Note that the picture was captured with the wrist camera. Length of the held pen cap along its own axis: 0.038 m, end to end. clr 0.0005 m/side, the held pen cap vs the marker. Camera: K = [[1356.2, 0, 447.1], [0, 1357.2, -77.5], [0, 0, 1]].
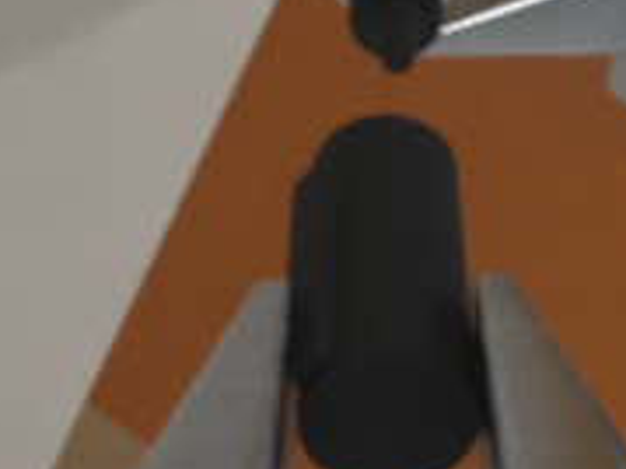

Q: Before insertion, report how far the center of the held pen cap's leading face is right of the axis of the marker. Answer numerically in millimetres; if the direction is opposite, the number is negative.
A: -1.9
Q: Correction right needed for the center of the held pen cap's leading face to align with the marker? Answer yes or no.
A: Yes
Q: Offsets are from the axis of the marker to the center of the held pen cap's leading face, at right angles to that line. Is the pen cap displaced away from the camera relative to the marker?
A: Yes
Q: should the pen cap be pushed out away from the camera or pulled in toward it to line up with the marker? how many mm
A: pulled in toward the camera, 1.5 mm
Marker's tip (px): (397, 60)
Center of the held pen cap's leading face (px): (384, 172)
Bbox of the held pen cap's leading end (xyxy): [311, 112, 457, 230]
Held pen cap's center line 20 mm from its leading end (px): (386, 292)
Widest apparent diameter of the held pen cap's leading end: 146 px
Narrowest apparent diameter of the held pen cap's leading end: 117 px
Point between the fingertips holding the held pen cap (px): (385, 337)
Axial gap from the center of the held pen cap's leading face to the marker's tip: 21.4 mm
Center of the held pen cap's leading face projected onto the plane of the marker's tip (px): (382, 70)
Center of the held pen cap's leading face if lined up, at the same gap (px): (400, 161)
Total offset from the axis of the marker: 2.4 mm
